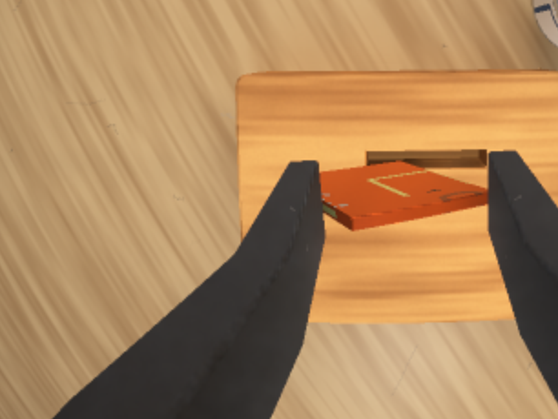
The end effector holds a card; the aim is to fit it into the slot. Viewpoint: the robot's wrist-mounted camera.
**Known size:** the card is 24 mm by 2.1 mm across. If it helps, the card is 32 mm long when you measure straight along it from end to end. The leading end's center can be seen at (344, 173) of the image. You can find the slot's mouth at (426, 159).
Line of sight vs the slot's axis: 10°
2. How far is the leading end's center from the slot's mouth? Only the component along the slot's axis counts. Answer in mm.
Can't tell exactly when looking along the axis: about 7 to 22 mm. A look from the side would help.
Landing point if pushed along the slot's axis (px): (349, 160)
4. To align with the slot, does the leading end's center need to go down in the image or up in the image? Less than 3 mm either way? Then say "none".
none
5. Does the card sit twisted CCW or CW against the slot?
It sits twisted 2° CCW.
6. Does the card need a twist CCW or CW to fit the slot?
It needs a 2° twist CW.
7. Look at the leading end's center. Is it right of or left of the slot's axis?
Left
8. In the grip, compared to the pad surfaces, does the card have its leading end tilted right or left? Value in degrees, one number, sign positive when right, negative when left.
-27
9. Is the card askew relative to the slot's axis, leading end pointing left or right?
Left
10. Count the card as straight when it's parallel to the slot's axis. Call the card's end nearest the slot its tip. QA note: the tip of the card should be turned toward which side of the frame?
Right
